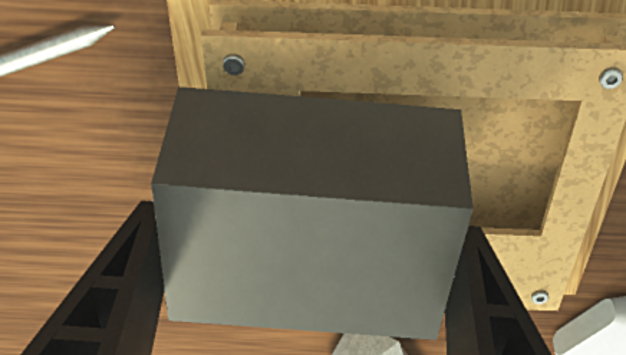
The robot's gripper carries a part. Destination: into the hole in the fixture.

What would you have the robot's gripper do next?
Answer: Roll the part 3° anticlockwise, as seen from its back end. Shift the part 23 mm to the right and 3 mm away from the viewer. Then guide it straight in.
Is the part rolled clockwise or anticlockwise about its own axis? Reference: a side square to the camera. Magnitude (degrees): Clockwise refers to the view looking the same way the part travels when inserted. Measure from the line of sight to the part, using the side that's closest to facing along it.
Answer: 0°
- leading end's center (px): (315, 170)
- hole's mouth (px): (430, 169)
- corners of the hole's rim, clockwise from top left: (299, 90), (582, 100), (541, 236), (301, 227)
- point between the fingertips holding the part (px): (309, 246)
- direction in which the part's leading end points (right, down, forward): [0.04, -0.73, 0.68]
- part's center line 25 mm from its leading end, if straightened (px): (308, 263)
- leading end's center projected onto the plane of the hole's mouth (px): (315, 158)
